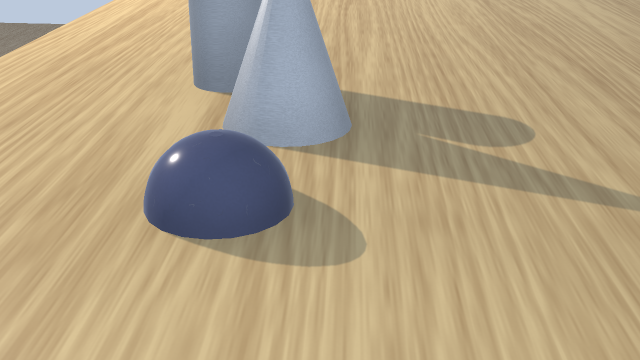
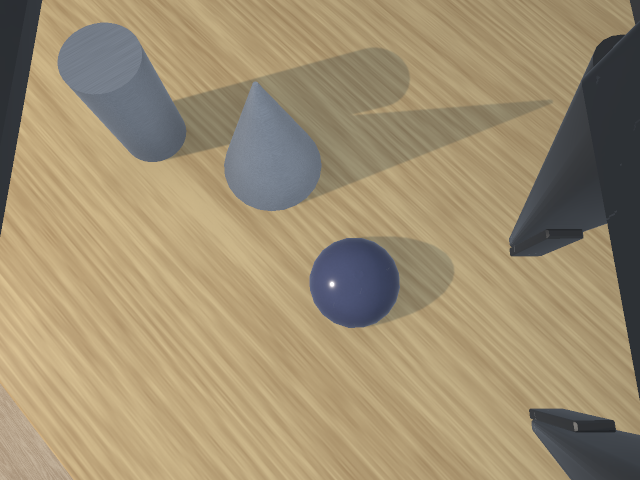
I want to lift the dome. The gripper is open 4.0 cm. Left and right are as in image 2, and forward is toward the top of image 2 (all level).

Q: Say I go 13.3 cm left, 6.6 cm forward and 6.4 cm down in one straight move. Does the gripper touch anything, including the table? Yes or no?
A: No
